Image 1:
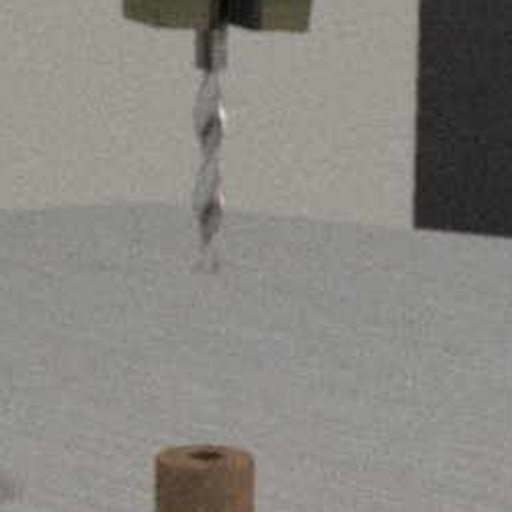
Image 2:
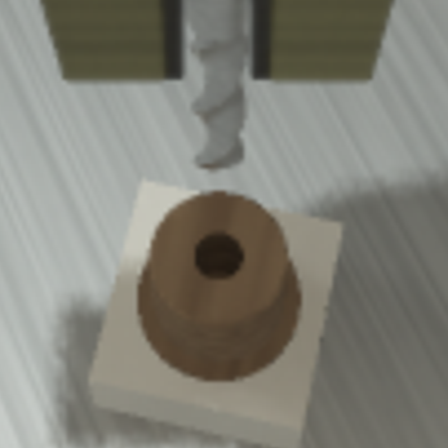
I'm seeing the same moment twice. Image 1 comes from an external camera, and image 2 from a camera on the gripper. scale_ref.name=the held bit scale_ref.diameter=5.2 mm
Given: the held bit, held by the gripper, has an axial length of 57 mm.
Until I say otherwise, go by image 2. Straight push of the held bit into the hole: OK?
Yes. It's lined up and straight, so guide it straight in.

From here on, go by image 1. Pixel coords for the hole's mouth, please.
[204, 456]

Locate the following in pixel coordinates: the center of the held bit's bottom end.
[207, 273]

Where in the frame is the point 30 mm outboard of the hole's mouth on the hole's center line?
[207, 268]

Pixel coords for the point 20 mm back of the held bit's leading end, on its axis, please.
[209, 145]

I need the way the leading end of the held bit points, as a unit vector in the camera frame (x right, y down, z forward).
[-0.02, 1.00, 0.10]

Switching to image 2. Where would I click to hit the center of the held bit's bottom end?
[218, 158]

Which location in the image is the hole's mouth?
[218, 256]

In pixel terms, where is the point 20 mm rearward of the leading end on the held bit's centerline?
[218, 74]

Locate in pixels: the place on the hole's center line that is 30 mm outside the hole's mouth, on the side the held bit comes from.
[218, 157]

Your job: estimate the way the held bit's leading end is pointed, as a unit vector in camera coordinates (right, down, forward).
[0.00, 0.49, 0.87]

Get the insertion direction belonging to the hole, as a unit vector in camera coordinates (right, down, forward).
[0.00, 0.49, 0.87]

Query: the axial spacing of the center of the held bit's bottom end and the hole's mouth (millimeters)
29.4

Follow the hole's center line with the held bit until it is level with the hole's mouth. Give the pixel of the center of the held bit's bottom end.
[218, 255]

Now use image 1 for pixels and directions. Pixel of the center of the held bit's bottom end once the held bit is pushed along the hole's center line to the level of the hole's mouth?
[205, 456]

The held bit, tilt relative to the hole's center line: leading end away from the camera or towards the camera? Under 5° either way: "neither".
neither
